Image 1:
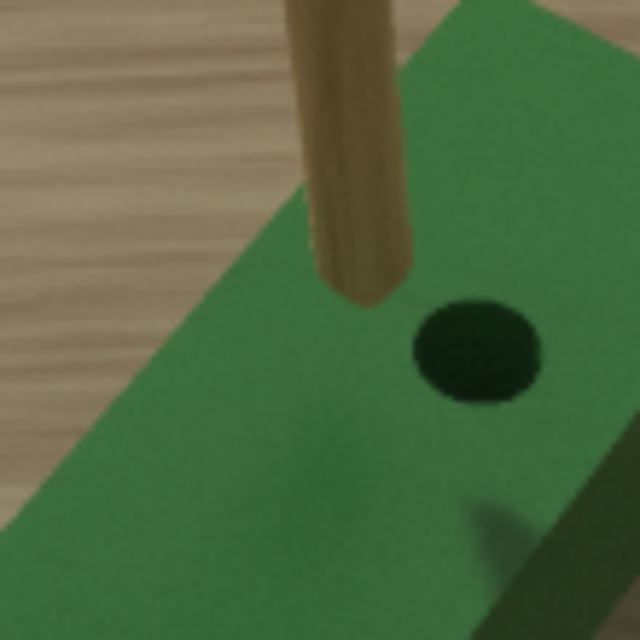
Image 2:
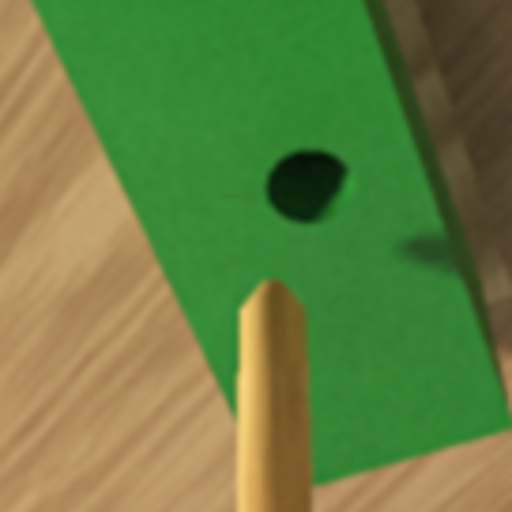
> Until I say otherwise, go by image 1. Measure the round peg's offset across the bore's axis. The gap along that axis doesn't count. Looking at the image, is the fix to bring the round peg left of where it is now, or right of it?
The fix is to bring it right.

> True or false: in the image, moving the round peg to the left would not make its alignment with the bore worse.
False

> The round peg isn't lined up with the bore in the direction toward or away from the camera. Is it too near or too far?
Too near

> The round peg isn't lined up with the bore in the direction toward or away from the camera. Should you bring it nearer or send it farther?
Farther

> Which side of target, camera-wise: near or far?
Near.

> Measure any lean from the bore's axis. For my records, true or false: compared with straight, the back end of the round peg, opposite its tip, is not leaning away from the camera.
True

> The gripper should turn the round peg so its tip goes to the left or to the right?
So the tip goes to the left.
